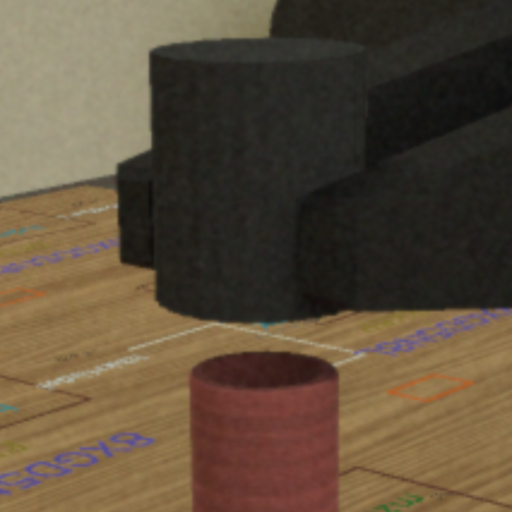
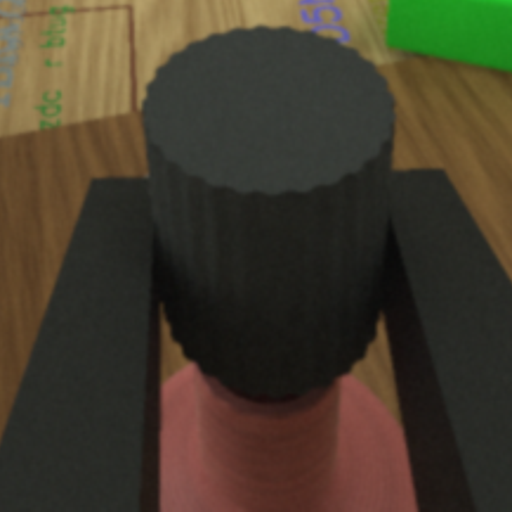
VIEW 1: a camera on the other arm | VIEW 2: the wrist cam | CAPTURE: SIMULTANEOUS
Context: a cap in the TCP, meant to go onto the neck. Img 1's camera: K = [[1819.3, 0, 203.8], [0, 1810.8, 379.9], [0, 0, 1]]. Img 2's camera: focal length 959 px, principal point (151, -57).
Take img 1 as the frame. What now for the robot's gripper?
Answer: It's lined up and straight, so slide it straight on.
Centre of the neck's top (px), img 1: (263, 370)
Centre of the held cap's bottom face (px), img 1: (259, 297)
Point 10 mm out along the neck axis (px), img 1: (262, 281)
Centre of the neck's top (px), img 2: (266, 346)
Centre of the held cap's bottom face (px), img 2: (270, 297)
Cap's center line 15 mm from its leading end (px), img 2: (268, 193)
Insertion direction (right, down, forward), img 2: [0.07, 0.85, 0.52]
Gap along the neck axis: 8 mm
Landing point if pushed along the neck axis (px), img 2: (270, 346)
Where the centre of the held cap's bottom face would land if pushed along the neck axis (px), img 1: (260, 369)
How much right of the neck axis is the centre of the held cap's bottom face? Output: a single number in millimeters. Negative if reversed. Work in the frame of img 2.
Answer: 0
